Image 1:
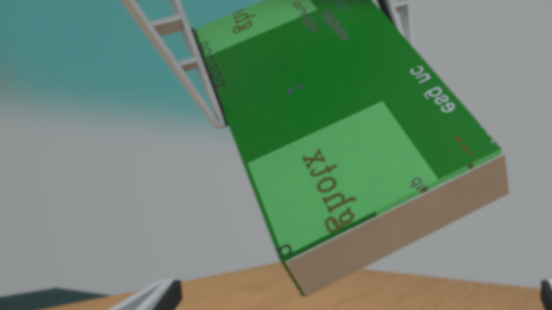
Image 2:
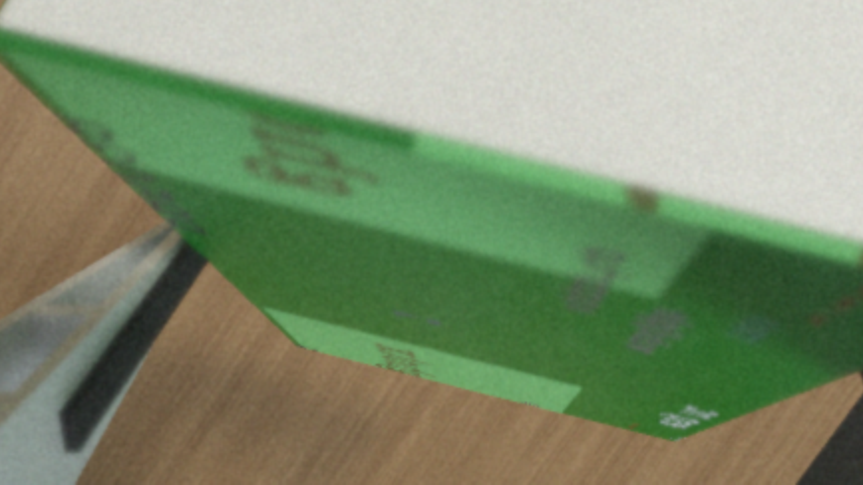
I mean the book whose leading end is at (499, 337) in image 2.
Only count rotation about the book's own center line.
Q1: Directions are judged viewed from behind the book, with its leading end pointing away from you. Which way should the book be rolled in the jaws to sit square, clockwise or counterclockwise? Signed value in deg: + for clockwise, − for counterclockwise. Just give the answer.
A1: -13
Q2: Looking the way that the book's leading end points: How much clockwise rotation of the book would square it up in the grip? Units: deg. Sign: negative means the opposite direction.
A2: -13
